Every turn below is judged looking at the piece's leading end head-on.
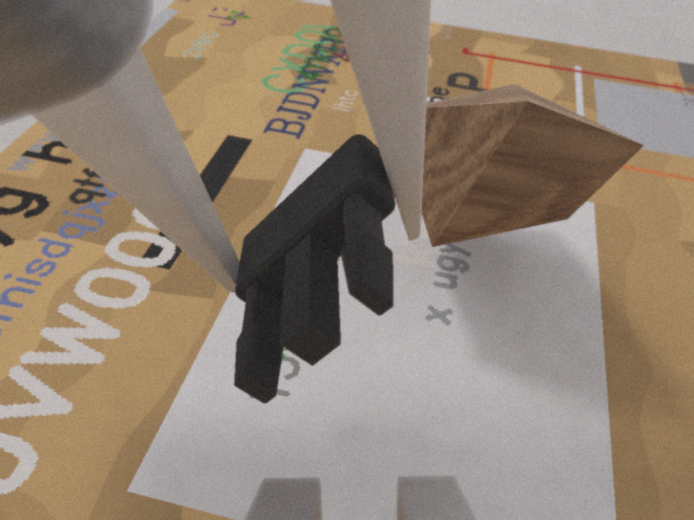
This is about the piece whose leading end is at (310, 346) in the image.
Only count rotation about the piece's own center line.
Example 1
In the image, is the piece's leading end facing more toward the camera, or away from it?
toward

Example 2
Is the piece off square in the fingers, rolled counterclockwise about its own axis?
yes
